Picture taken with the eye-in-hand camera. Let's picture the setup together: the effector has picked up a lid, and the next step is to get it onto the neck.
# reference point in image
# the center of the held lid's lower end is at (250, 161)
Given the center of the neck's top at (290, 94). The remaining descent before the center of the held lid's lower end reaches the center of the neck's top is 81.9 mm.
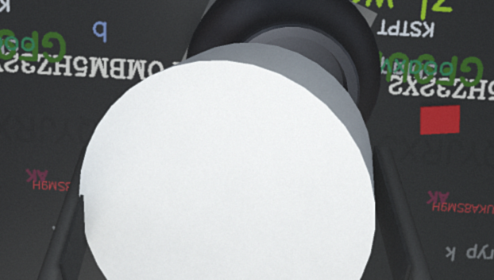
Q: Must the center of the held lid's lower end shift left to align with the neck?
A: no
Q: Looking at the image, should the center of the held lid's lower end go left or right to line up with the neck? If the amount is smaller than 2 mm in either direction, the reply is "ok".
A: right
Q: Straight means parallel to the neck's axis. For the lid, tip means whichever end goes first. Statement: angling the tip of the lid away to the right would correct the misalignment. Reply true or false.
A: false
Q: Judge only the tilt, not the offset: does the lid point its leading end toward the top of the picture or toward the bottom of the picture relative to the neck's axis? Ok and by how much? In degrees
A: 0.9° down
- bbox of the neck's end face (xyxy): [223, 27, 357, 158]
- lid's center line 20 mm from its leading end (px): (233, 189)
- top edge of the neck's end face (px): (291, 26)
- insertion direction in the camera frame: [-0.01, -0.19, 0.98]
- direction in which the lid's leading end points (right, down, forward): [0.19, -0.18, 0.97]
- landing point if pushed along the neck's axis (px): (246, 92)
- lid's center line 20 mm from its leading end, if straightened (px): (252, 191)
